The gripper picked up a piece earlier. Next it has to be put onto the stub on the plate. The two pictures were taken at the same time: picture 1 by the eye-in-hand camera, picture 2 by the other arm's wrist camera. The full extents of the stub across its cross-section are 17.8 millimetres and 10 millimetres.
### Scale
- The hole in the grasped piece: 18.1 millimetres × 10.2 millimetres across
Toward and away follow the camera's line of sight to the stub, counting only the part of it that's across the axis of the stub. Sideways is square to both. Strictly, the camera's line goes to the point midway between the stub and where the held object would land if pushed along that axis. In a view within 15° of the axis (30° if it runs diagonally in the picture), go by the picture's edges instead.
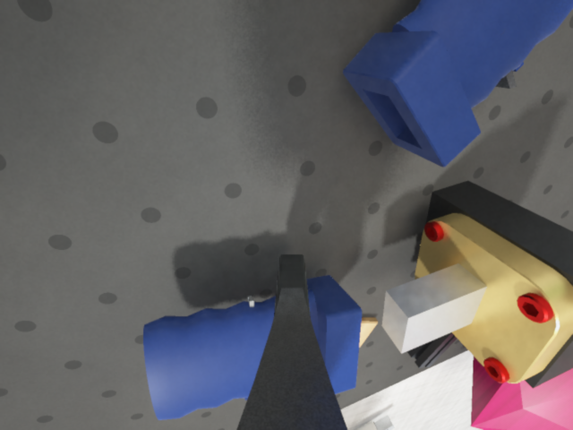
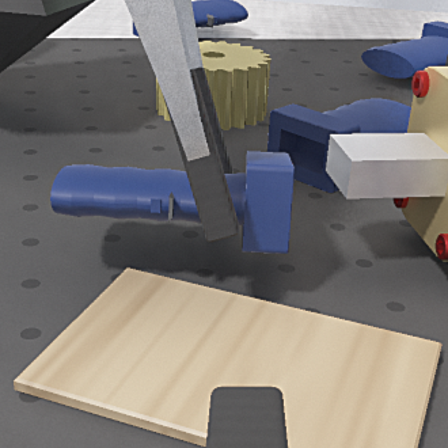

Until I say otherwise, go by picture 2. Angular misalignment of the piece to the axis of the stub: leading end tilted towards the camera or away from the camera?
Towards
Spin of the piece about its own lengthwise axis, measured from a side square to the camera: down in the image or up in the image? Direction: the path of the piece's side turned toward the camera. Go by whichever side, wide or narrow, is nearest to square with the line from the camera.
Down
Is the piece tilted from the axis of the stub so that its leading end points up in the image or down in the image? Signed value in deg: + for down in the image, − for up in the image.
+5
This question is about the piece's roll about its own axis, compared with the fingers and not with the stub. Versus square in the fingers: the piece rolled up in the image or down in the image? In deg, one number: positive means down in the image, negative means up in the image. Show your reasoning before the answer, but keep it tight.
Across its leading end, its midline runs from (285, 241) to (291, 159)
Square in the fingers, that would run from (285, 241) to (291, 159)
So it's rolled about 0°
=> 0
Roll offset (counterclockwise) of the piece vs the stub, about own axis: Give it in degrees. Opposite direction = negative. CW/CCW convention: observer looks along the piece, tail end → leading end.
+15
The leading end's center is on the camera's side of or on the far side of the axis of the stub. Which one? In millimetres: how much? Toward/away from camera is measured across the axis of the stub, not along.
1.5 mm to the camera's side
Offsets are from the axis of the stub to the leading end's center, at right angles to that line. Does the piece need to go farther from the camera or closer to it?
Farther from the camera, by 1.5 mm.
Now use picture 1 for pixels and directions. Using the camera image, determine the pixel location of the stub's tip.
(393, 322)
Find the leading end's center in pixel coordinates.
(341, 328)
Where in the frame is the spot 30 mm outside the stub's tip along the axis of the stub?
(299, 360)
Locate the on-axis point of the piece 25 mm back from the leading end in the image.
(265, 346)
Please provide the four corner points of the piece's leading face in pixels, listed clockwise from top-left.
(329, 273), (363, 308), (356, 390), (326, 342)
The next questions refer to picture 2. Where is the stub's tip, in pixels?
(338, 165)
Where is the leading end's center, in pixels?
(288, 201)
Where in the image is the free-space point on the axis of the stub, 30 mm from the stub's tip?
(220, 168)
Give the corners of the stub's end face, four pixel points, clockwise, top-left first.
(330, 134), (352, 160), (346, 198), (325, 170)
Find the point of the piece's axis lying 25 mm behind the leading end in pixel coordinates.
(187, 195)
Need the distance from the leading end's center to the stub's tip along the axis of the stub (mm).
13.6
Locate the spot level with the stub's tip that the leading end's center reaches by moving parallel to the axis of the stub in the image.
(340, 199)
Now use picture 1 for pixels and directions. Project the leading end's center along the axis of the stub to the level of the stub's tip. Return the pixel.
(379, 313)
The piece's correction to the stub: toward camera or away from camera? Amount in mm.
Toward camera, 7.6 mm.
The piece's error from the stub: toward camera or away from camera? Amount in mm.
Away from camera, 7.6 mm.
